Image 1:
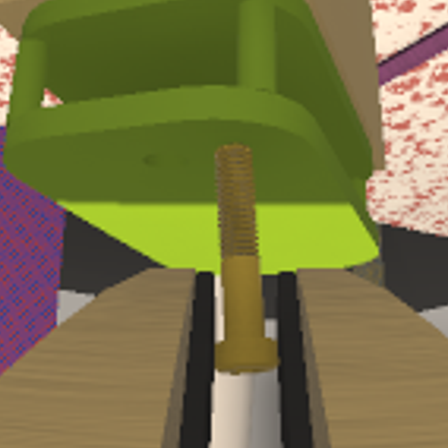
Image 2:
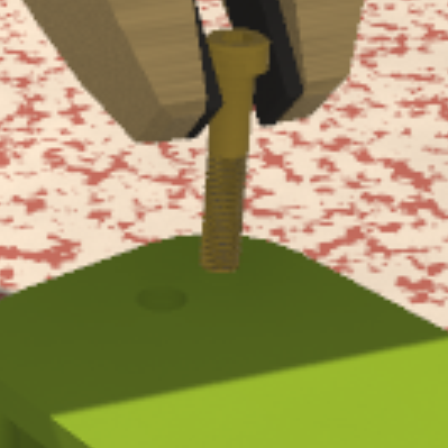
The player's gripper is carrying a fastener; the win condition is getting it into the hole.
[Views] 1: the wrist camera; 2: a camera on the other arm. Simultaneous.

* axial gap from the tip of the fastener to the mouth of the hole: 0.3 mm
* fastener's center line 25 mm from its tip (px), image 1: [245, 341]
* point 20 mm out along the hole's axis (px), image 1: [160, 305]
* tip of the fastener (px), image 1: [233, 150]
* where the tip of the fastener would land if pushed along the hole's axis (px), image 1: [233, 148]
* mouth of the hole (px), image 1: [165, 161]
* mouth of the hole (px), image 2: [161, 298]

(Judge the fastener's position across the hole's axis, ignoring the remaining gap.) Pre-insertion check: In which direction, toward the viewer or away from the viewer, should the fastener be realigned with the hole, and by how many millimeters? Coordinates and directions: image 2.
Toward the viewer, 8.0 mm

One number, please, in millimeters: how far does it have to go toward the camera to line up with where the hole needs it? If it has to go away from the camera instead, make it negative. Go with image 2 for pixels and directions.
+8.0 mm
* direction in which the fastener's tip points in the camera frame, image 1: [-0.06, -0.84, 0.53]
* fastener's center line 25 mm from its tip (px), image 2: [234, 67]
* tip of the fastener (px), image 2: [219, 265]
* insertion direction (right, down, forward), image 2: [0.05, 0.86, 0.51]
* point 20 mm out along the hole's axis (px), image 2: [162, 143]
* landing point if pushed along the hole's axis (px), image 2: [219, 267]
